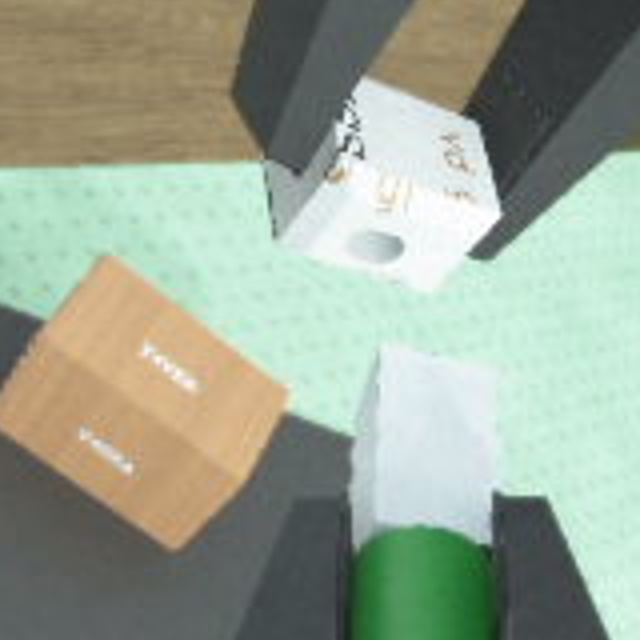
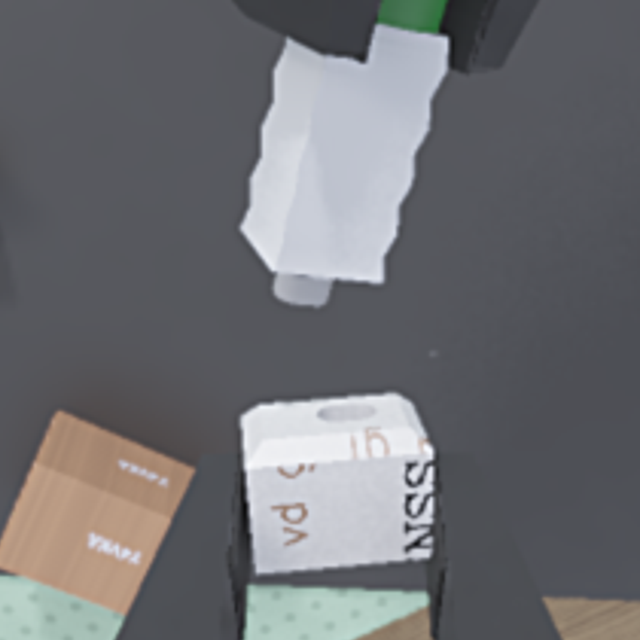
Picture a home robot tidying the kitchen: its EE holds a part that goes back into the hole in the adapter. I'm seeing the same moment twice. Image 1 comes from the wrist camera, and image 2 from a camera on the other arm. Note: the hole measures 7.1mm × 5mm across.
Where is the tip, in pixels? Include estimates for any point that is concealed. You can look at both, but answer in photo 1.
(423, 365)
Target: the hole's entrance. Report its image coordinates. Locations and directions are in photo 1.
(375, 247)
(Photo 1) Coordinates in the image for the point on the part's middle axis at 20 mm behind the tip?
(422, 498)
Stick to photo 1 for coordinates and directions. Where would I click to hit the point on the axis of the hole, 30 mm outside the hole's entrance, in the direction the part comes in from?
(422, 481)
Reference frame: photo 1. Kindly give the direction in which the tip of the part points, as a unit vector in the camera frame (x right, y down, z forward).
[0.02, -0.77, 0.64]
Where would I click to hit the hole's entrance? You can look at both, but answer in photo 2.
(346, 412)
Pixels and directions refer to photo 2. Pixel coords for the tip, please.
(299, 296)
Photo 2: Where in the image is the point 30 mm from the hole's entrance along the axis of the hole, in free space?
(335, 141)
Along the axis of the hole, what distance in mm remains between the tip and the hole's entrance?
13.8 mm
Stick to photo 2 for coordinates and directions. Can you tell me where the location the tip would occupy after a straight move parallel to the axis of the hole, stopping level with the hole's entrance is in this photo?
(306, 411)
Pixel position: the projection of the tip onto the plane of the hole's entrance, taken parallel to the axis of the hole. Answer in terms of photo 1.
(402, 265)
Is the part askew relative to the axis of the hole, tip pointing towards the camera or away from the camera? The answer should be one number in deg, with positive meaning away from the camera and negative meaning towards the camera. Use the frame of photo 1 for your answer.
+16
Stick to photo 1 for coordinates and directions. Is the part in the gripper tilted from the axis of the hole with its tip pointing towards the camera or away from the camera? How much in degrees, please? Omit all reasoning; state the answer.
16° away
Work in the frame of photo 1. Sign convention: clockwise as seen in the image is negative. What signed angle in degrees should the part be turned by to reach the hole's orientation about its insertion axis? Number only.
-17
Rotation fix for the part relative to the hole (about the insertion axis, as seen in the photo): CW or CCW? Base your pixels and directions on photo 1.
CW
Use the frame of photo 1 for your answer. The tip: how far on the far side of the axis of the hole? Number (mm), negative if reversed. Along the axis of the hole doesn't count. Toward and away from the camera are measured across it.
+3.9
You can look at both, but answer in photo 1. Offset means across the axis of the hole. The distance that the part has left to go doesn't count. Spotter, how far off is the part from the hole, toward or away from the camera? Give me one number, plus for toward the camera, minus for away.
-3.9 mm
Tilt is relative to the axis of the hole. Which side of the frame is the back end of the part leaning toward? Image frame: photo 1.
Left
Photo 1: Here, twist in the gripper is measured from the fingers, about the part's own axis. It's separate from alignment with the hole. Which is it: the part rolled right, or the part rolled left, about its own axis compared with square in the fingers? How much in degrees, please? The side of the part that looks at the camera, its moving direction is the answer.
17° right
